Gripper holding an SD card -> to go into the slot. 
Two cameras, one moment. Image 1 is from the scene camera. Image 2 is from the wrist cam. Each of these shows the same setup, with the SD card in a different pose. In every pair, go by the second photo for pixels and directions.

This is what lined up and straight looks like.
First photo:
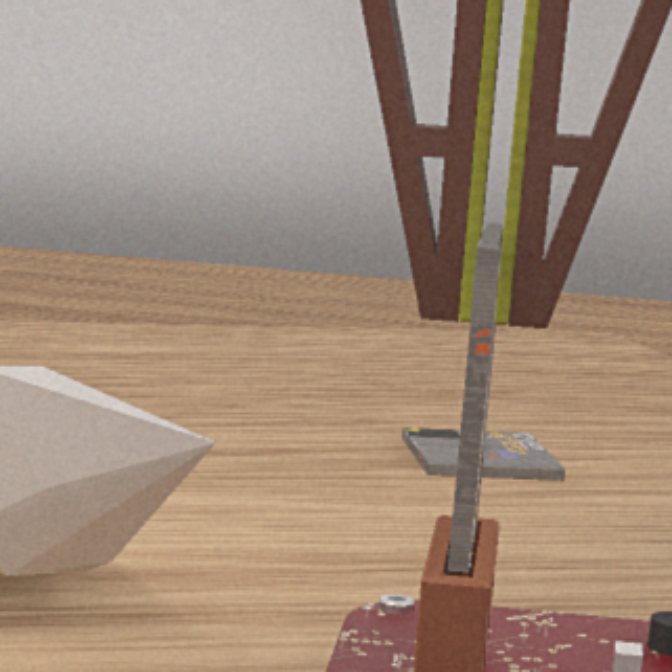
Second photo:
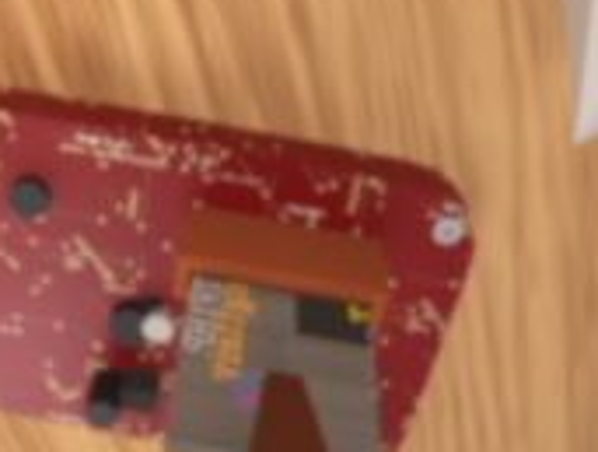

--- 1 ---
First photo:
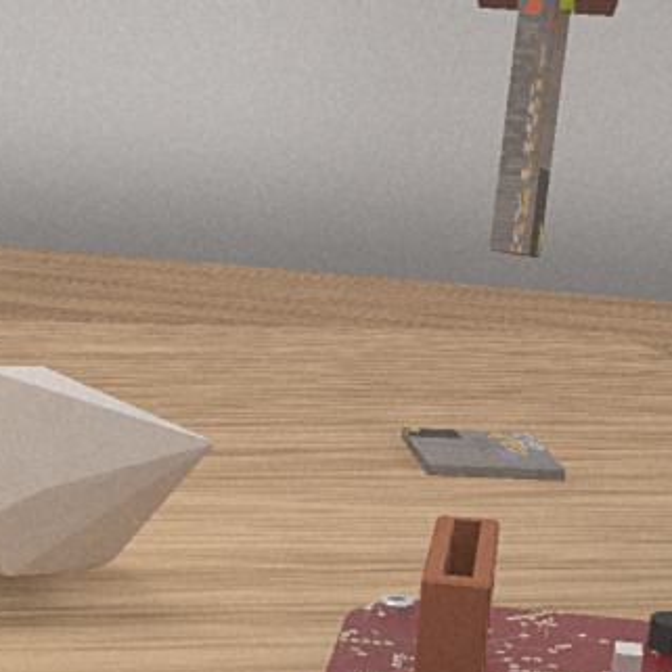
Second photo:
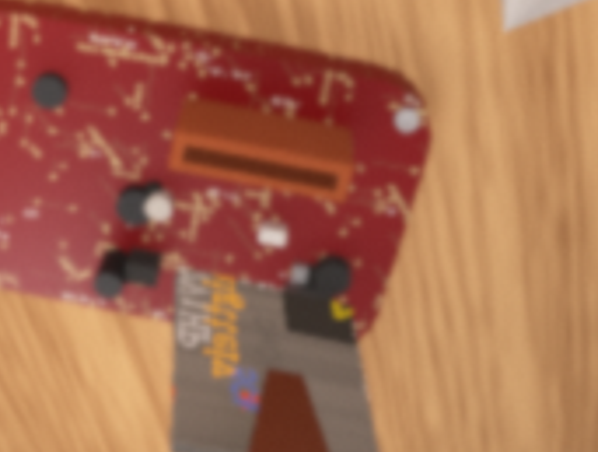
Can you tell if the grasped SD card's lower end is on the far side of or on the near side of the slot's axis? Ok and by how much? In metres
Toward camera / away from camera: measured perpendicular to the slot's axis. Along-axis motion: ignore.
0.003 m to the far side
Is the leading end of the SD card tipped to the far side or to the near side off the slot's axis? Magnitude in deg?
2° to the near side

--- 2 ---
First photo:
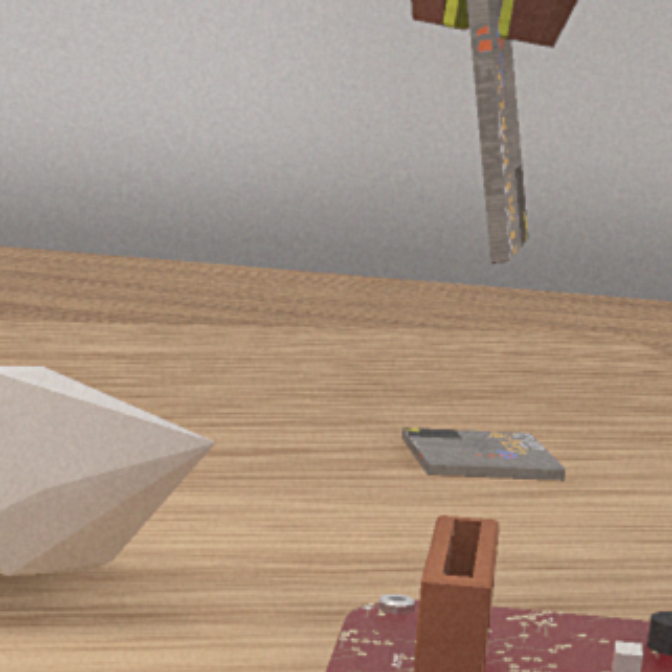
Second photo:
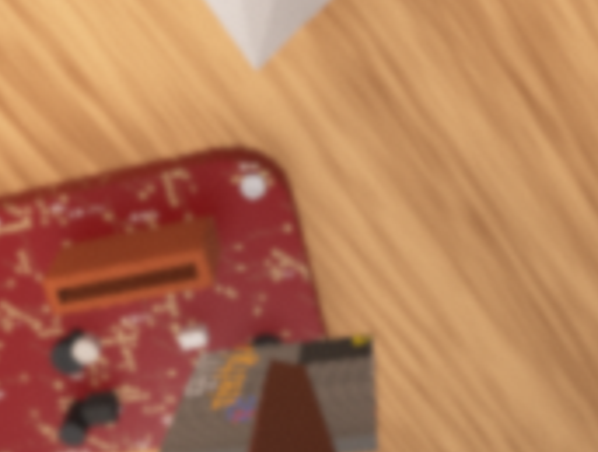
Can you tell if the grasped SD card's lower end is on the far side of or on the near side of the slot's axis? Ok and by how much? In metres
0.011 m to the near side
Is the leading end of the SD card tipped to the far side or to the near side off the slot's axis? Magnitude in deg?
10° to the far side

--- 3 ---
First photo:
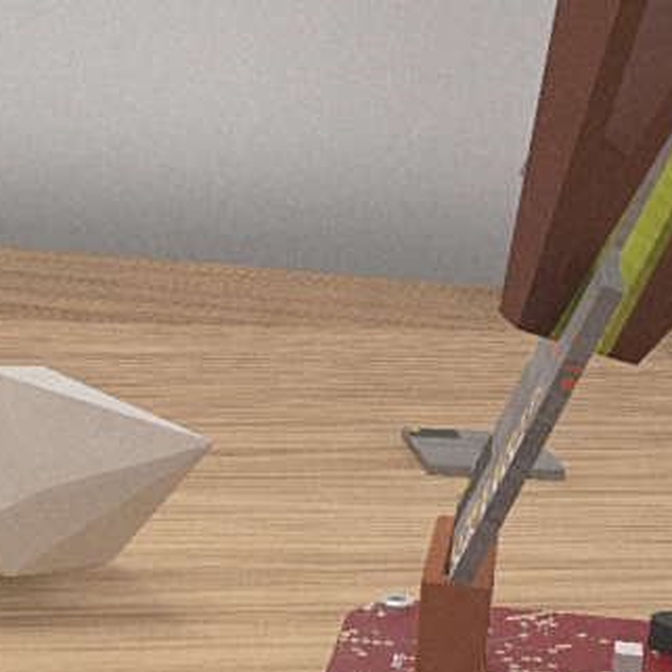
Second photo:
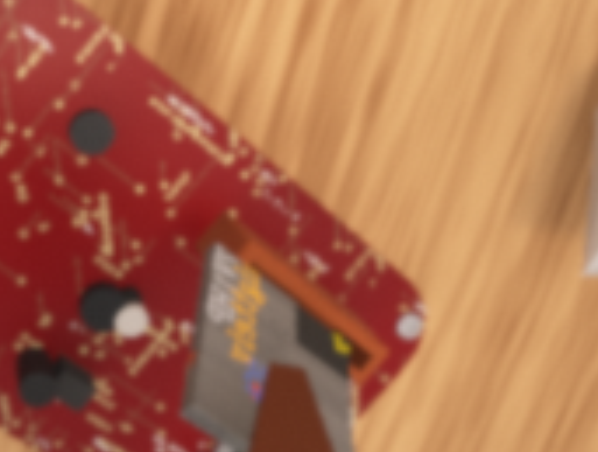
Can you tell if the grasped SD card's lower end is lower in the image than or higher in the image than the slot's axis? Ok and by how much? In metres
0.004 m higher
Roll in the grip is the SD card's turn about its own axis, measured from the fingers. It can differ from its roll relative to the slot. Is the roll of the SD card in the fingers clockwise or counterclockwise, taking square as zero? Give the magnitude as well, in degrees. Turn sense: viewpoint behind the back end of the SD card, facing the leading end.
30° clockwise
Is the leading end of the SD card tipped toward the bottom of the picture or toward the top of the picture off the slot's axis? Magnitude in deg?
12° up

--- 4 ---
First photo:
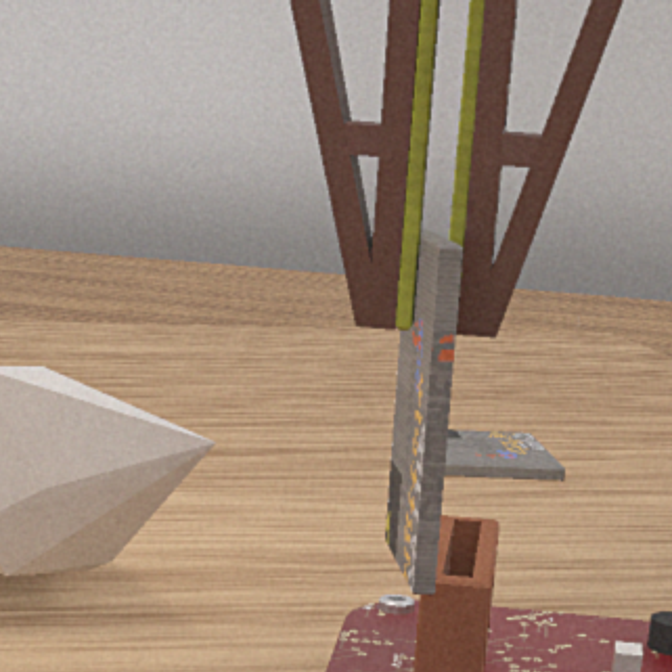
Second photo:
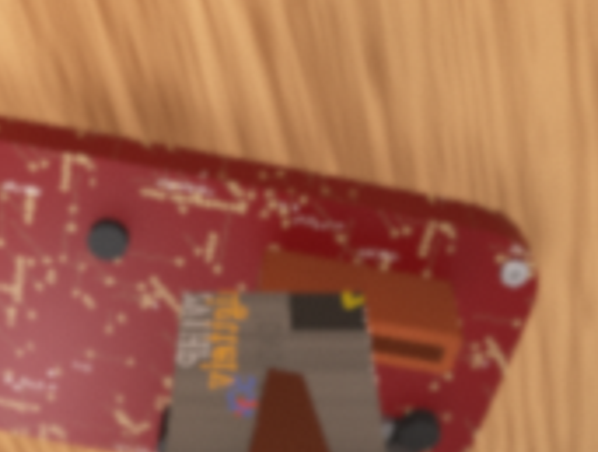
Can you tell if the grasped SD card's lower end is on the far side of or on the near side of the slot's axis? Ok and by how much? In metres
0.008 m to the near side
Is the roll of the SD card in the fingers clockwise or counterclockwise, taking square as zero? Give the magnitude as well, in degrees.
11° counterclockwise
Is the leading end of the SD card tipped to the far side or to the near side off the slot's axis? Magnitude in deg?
0°
